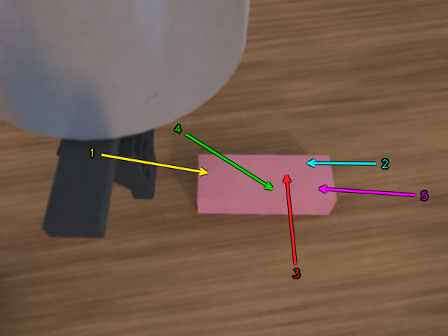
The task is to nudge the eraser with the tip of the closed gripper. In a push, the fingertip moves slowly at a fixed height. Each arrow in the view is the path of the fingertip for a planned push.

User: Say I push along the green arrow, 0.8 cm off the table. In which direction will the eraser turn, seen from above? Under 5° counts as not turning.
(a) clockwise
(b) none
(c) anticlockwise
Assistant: c
